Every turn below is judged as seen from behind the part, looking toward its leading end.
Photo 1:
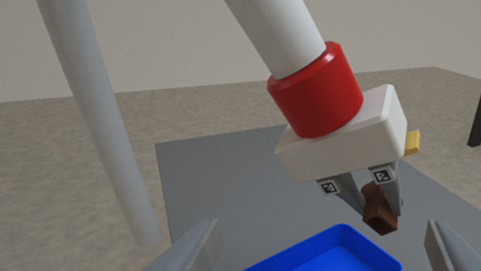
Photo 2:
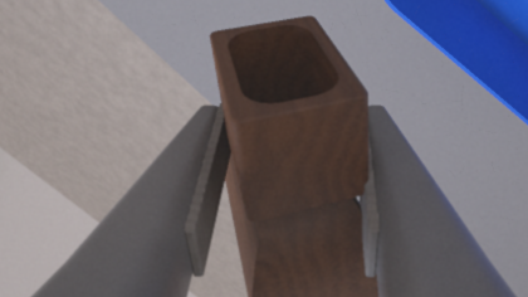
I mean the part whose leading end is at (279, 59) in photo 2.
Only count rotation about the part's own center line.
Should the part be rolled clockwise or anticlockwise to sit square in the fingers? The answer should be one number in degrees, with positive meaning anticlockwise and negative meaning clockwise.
+16
